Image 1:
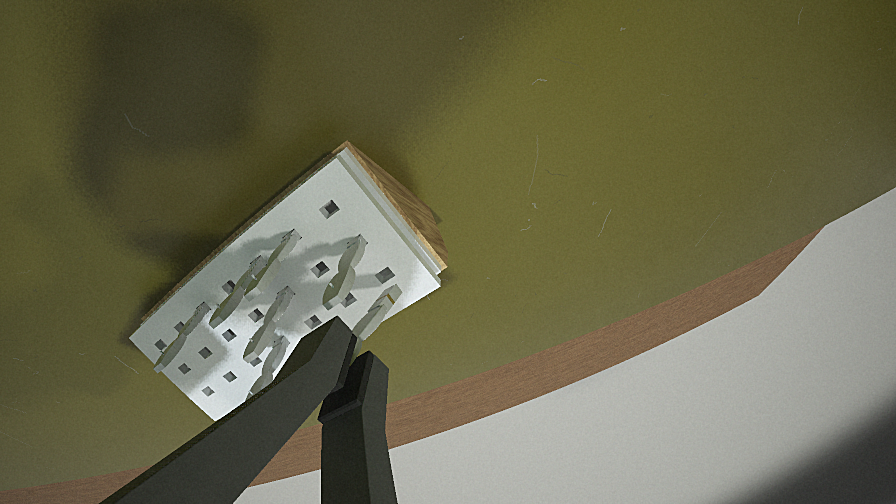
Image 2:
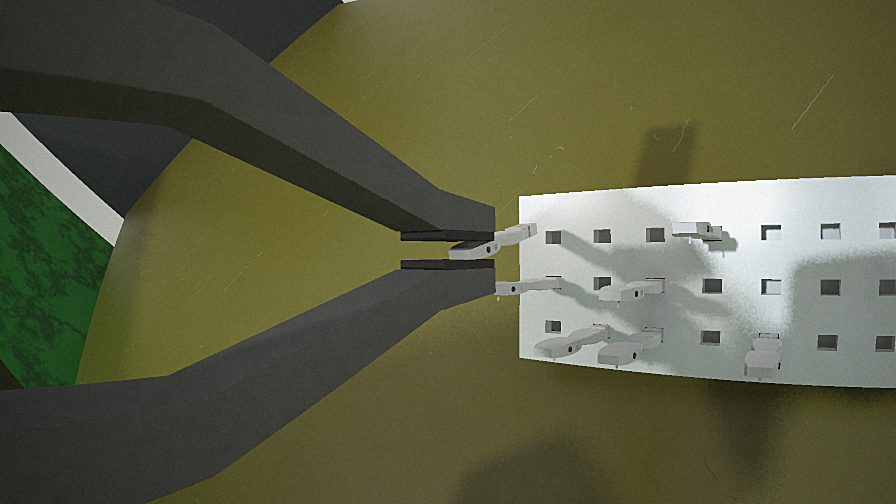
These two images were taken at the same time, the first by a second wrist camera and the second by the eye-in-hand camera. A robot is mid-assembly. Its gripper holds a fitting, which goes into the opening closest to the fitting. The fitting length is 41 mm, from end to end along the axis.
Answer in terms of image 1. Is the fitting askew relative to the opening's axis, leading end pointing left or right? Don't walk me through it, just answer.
Right
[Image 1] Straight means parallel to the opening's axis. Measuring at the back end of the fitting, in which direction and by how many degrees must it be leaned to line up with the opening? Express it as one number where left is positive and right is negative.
-15°
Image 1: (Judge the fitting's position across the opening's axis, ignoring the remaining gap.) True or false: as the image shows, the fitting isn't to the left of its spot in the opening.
True
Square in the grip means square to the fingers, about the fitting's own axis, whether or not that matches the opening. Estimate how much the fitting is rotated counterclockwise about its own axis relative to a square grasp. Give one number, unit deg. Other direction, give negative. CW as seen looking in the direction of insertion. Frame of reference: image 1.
1
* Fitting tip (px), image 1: [393, 290]
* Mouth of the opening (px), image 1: [384, 275]
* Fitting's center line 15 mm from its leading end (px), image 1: [372, 318]
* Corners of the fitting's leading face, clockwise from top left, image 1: [384, 289], [396, 283], [402, 291], [391, 298]
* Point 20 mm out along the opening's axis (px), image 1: [375, 312]
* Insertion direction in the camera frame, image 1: [0.01, -0.43, 0.90]
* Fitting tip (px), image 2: [529, 228]
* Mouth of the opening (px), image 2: [553, 237]
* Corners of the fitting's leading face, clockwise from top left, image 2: [521, 223], [536, 222], [537, 234], [522, 234]
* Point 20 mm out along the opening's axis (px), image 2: [514, 235]
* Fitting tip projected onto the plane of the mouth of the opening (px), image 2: [544, 229]
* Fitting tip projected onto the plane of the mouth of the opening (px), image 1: [396, 276]
